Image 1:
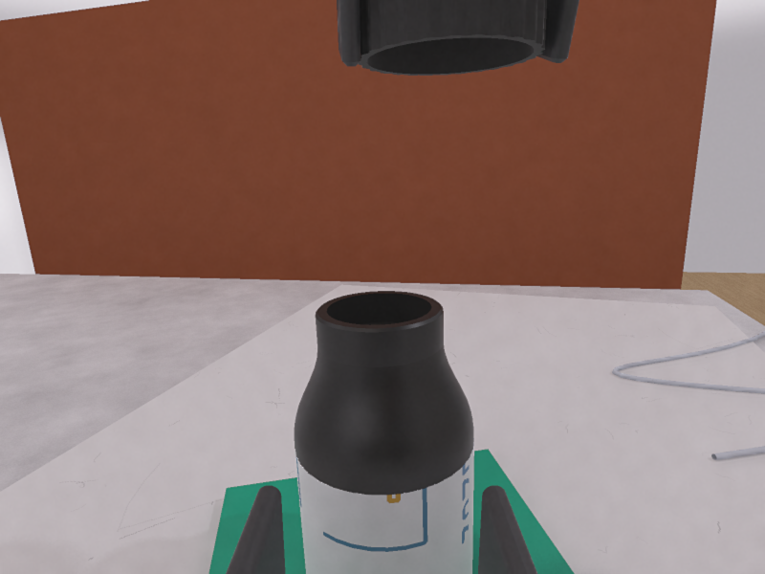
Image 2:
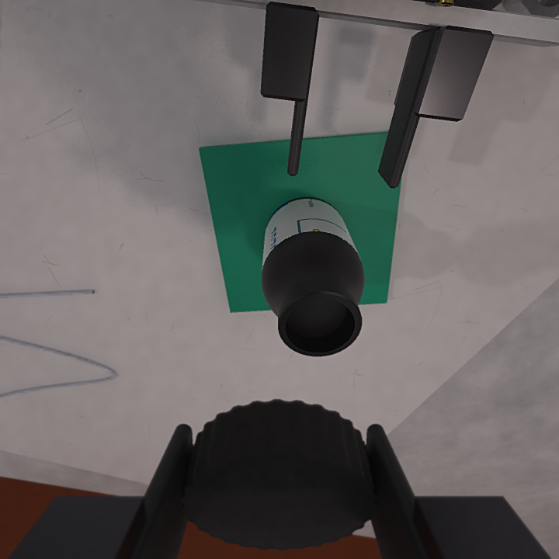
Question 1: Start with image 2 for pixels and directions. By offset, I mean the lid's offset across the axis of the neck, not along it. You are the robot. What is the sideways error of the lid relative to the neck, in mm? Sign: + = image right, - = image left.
-16 mm

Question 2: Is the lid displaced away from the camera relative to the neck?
No

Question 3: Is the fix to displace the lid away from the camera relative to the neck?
Yes
